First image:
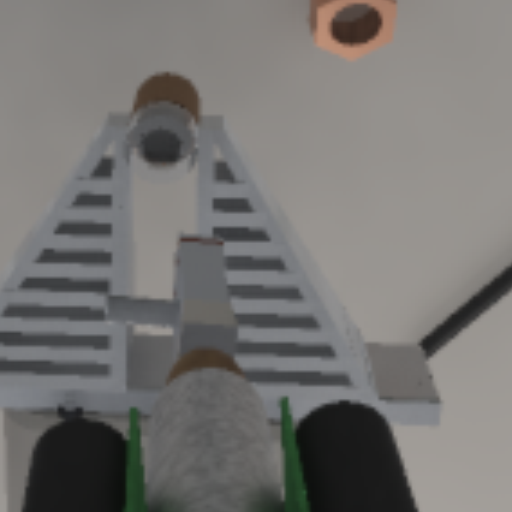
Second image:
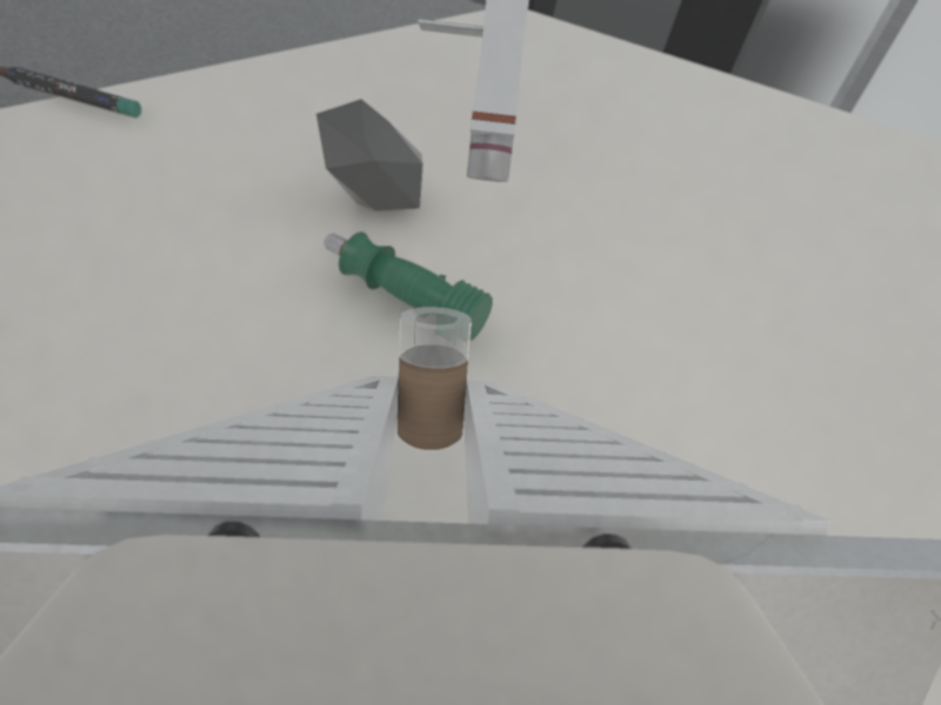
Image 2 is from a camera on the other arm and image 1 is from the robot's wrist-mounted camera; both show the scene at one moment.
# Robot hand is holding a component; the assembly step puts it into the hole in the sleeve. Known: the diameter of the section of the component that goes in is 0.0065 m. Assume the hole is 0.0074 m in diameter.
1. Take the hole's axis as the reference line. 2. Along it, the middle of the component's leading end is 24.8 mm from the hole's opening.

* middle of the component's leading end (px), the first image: (195, 258)
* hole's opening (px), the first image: (160, 150)
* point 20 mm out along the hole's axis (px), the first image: (153, 201)
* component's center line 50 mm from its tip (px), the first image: (210, 443)
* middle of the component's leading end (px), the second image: (487, 179)
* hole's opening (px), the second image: (435, 317)
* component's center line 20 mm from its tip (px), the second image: (503, 37)
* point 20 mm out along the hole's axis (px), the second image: (441, 203)
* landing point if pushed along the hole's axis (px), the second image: (475, 332)
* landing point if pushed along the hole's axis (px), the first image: (199, 187)

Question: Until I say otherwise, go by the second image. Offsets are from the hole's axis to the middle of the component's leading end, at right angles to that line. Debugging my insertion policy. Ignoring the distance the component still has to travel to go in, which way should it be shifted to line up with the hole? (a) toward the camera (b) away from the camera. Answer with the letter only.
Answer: b

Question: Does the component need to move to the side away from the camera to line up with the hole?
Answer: Yes

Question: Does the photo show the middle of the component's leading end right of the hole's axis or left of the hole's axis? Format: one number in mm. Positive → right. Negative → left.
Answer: +7.0

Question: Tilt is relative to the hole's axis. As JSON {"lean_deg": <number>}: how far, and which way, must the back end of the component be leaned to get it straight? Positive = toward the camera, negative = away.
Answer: {"lean_deg": 8}

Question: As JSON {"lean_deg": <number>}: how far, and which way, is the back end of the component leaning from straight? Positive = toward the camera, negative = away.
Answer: {"lean_deg": -8}

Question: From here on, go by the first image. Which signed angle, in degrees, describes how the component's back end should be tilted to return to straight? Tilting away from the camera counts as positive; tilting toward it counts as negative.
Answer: +8°

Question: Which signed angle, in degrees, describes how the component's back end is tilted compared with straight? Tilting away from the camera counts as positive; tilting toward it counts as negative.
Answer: -8°
